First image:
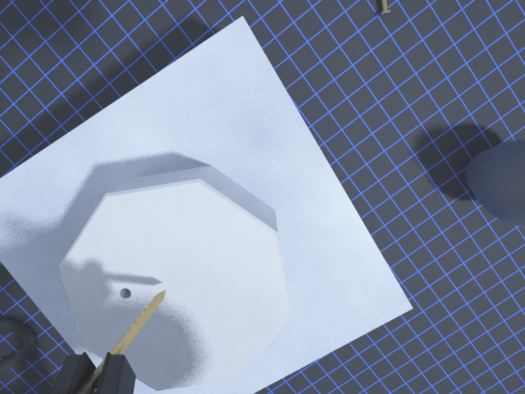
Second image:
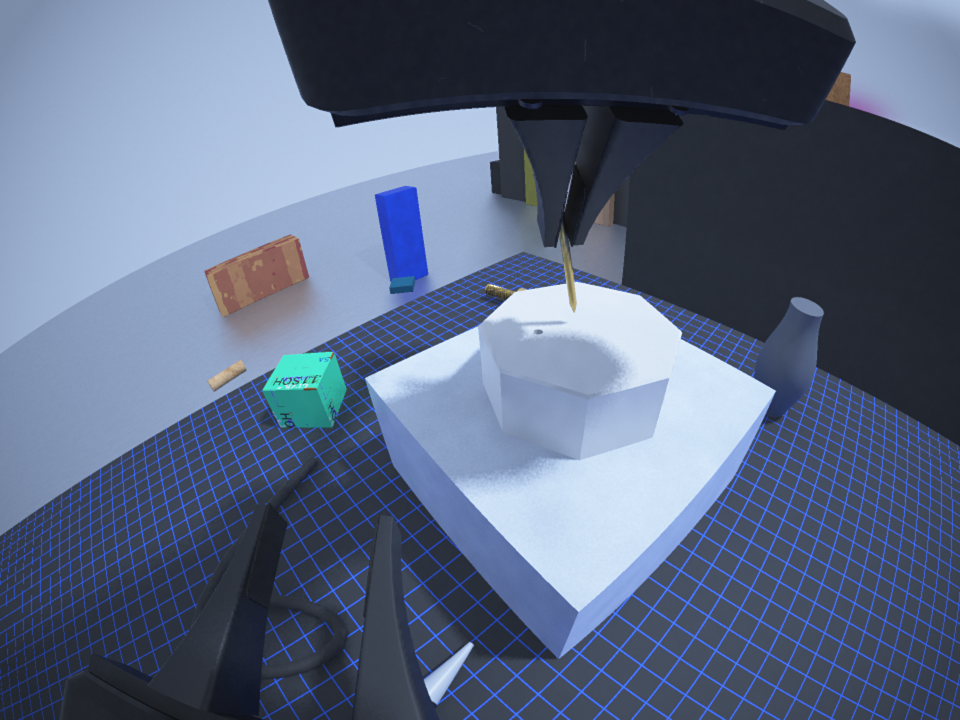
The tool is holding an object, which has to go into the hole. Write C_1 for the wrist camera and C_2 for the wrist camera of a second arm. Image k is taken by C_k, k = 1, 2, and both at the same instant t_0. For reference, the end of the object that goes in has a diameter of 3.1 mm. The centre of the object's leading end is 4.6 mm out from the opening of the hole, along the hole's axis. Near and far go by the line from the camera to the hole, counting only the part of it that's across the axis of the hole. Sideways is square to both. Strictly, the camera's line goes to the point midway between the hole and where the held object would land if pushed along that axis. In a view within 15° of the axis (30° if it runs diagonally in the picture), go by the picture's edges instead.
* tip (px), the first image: (165, 290)
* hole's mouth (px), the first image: (125, 293)
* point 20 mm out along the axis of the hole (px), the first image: (101, 325)
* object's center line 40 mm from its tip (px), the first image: (95, 379)
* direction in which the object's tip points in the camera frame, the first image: [0.18, -0.30, 0.94]
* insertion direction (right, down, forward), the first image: [0.00, -0.22, 0.97]
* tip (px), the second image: (574, 312)
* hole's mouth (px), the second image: (538, 331)
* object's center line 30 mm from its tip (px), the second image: (564, 244)
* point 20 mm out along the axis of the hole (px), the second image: (538, 284)
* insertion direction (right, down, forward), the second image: [0.07, 0.80, 0.59]
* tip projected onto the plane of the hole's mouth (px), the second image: (573, 322)
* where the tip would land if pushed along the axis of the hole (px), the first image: (168, 284)

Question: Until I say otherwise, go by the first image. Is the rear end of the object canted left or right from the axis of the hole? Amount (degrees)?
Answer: left, 6°

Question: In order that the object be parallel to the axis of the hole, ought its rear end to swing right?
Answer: yes

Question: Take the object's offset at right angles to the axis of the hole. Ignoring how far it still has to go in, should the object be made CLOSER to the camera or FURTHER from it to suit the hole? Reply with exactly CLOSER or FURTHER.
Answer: FURTHER

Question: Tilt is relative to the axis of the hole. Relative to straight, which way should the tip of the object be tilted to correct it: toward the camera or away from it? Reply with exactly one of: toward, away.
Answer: away

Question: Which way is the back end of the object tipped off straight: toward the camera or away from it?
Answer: The back end is tipped away from the camera.

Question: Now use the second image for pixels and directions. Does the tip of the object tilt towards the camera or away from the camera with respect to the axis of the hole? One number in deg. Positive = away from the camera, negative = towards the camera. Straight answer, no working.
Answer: 7

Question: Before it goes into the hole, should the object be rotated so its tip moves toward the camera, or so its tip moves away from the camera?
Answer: It should be rotated so its tip moves toward the camera.
